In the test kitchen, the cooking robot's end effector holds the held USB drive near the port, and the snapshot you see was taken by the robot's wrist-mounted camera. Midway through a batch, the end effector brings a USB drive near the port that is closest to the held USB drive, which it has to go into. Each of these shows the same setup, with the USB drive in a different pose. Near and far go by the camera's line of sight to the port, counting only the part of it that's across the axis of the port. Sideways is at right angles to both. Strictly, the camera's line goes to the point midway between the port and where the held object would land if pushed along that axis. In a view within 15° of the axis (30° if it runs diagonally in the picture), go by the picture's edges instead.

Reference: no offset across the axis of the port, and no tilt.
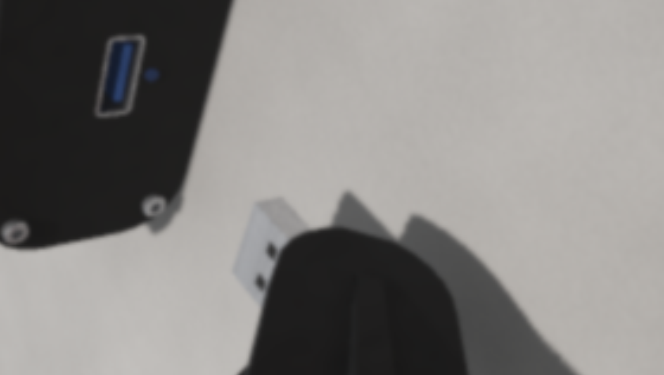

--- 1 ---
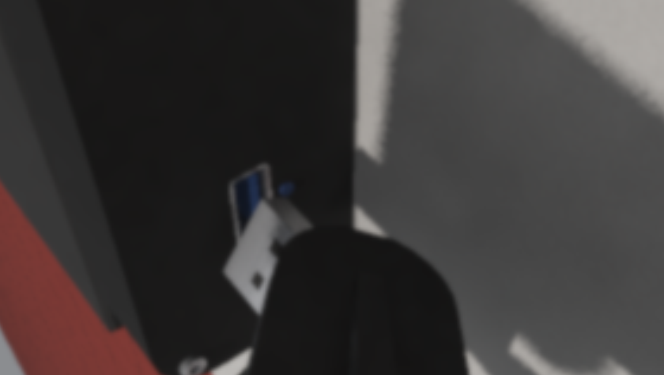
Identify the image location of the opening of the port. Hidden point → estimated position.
(252, 206)

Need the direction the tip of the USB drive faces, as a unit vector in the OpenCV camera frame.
[-0.60, -0.65, 0.46]

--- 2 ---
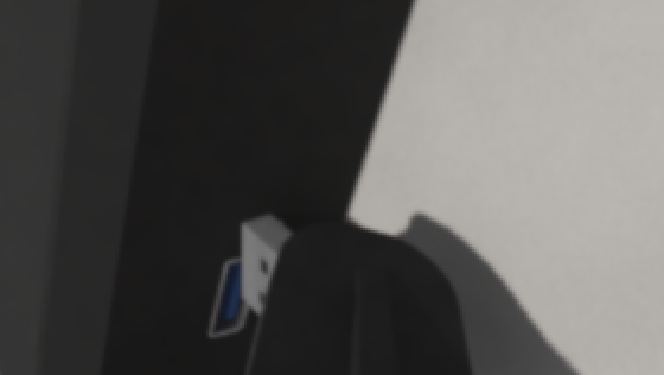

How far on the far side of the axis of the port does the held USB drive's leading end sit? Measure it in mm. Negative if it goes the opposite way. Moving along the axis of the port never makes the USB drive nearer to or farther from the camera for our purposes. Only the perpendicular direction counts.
-5

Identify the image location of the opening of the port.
(234, 296)

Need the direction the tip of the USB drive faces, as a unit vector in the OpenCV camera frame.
[-0.58, -0.51, 0.63]

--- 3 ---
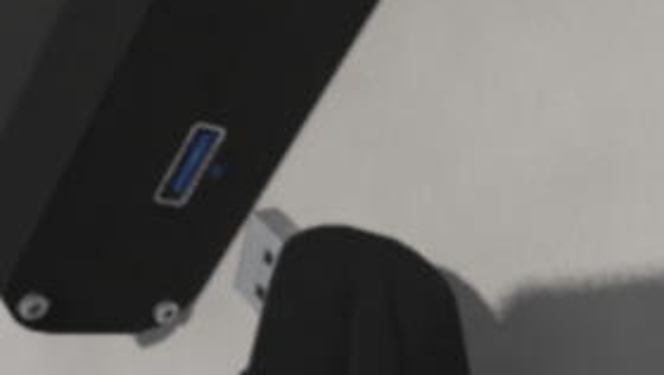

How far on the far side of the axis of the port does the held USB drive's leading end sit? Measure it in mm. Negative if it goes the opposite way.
-2

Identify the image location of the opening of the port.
(189, 165)

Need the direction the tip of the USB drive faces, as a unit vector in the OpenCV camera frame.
[-0.60, -0.58, 0.56]

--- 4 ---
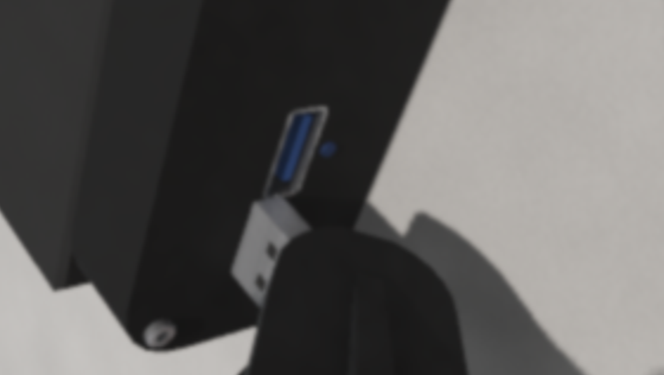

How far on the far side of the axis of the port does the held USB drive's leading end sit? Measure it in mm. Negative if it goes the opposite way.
7

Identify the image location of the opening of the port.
(294, 154)

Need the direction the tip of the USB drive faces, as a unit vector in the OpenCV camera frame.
[-0.59, -0.65, 0.48]
